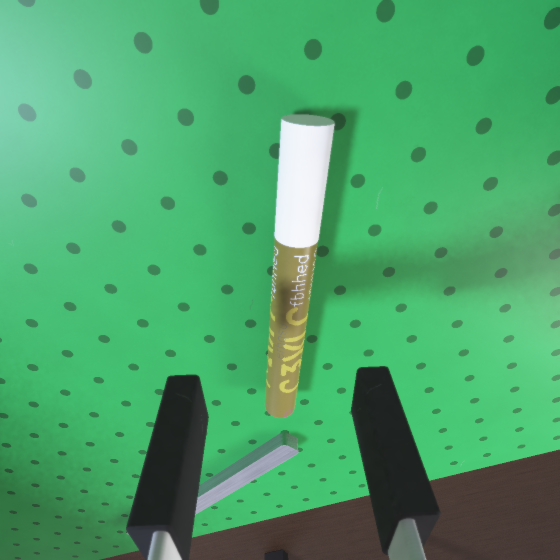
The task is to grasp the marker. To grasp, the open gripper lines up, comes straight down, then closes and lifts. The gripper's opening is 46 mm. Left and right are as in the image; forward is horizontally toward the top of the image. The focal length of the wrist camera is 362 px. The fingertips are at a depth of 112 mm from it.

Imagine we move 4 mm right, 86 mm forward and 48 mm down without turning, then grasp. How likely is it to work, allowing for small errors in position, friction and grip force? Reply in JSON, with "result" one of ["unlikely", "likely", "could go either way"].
{"result": "unlikely"}

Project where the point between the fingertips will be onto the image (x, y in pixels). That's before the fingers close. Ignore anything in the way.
(288, 55)

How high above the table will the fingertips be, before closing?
7 mm
